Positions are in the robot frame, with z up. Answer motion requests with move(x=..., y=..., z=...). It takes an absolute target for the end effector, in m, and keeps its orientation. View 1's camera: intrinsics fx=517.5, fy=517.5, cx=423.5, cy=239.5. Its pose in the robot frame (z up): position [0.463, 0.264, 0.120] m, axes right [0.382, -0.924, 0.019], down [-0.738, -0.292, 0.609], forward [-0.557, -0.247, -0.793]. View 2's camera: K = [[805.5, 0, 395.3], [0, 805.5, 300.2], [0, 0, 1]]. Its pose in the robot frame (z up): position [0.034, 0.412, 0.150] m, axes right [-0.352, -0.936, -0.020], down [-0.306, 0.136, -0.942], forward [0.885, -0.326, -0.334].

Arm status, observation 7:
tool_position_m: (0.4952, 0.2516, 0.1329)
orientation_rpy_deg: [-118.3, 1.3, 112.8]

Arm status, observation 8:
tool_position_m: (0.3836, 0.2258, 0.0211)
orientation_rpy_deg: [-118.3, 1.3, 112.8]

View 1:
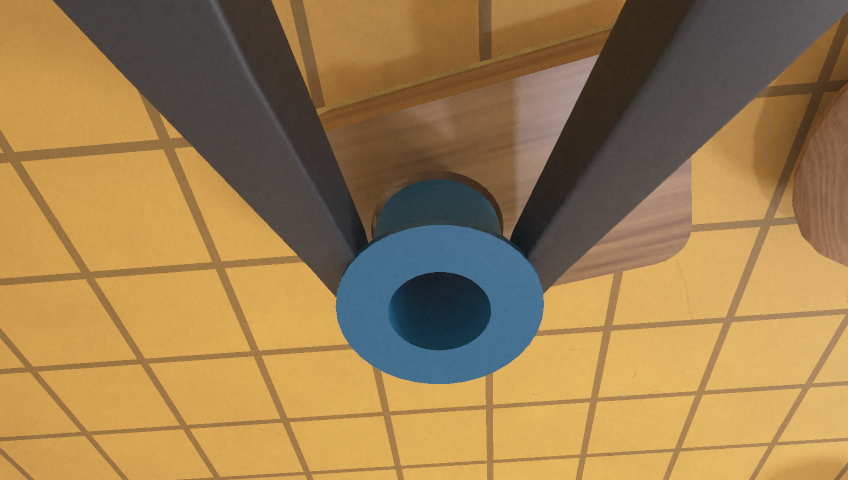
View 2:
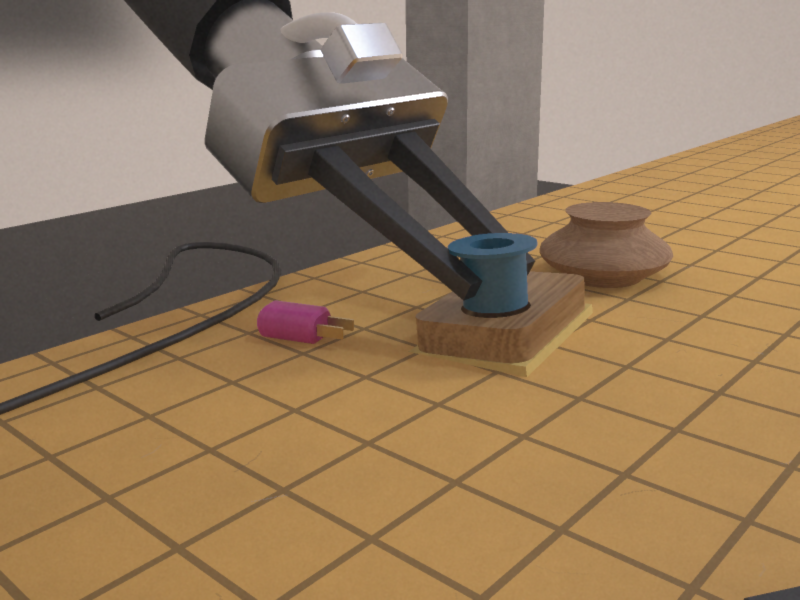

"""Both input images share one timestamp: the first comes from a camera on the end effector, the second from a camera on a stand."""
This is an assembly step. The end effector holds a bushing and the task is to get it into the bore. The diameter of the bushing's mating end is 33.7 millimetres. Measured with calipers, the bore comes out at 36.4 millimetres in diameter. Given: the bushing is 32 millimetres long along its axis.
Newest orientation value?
[-118.3, 1.3, 112.8]
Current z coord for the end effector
0.0211 m
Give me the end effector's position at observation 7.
(0.4952, 0.2516, 0.1329)
